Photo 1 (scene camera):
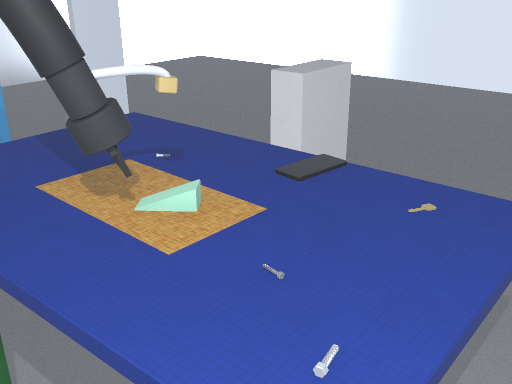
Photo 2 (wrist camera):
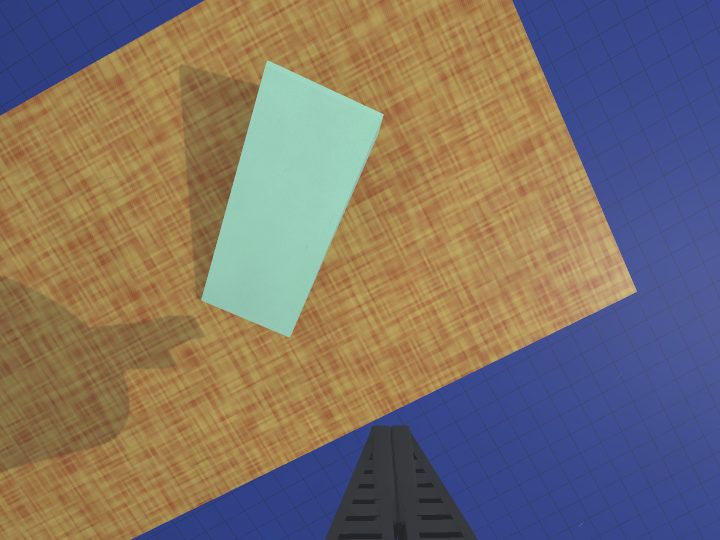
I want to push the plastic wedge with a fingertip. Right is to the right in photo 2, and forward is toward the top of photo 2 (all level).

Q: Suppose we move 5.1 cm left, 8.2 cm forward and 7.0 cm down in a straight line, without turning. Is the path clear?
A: No
